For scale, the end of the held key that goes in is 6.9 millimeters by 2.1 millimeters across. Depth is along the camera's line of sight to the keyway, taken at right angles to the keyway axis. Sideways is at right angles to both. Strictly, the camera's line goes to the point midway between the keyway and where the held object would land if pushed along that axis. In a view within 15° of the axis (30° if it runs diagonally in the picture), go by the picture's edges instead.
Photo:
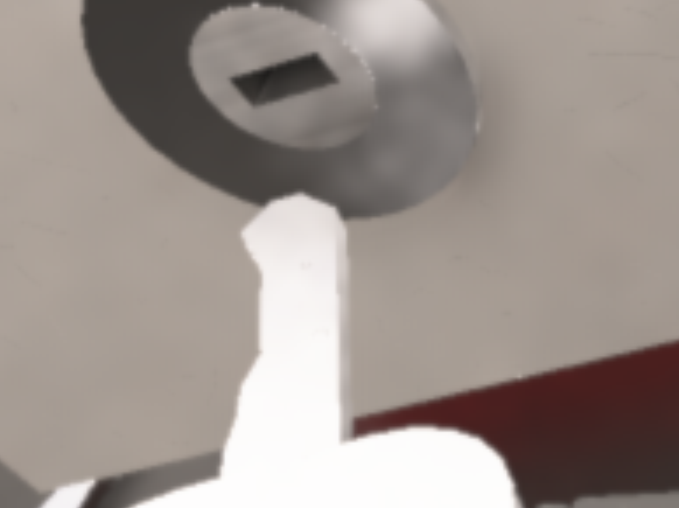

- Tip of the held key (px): (292, 209)
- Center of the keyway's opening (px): (284, 79)
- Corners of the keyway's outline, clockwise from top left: (227, 78), (317, 51), (341, 81), (253, 107)
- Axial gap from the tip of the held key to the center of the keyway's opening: 9 mm
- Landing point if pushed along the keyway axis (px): (327, 129)
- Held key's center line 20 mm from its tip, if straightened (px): (198, 418)
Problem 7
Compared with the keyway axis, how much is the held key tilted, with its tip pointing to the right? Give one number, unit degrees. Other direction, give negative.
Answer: -11
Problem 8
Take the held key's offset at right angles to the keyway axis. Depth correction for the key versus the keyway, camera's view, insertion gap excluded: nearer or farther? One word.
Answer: nearer
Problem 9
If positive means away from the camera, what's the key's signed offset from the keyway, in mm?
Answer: +3 mm
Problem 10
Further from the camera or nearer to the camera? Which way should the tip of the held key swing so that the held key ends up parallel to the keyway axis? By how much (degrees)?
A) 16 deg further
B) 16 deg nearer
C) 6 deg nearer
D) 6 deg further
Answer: B
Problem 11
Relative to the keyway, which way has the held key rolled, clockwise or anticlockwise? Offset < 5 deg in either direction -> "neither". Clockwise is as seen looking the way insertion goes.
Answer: Clockwise
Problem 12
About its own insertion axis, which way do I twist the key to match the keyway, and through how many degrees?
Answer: Counterclockwise, through 13 degrees.
